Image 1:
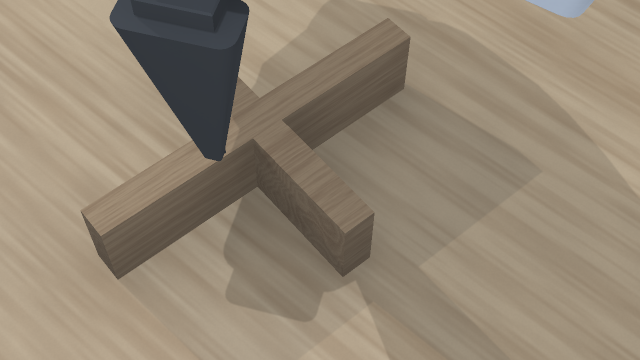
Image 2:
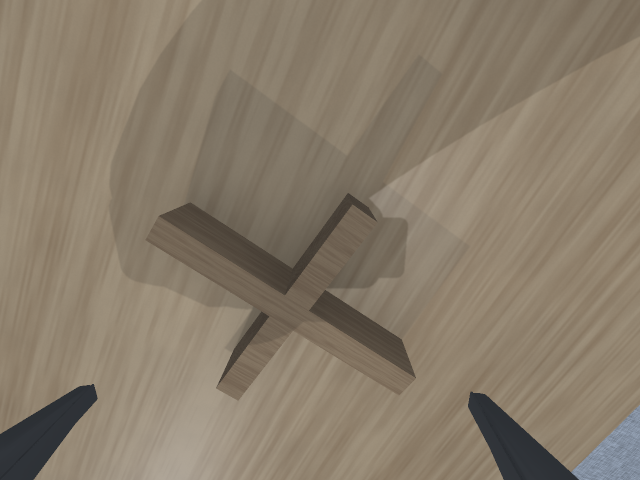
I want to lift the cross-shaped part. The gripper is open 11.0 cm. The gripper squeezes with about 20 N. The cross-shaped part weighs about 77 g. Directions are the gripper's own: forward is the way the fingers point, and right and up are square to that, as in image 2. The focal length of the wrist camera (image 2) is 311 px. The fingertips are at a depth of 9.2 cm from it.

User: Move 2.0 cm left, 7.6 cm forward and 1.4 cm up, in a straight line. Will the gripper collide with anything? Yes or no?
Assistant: No

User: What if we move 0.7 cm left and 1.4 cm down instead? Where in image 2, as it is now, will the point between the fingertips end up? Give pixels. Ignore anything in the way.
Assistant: (260, 430)

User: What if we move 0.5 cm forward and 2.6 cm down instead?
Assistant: (284, 447)
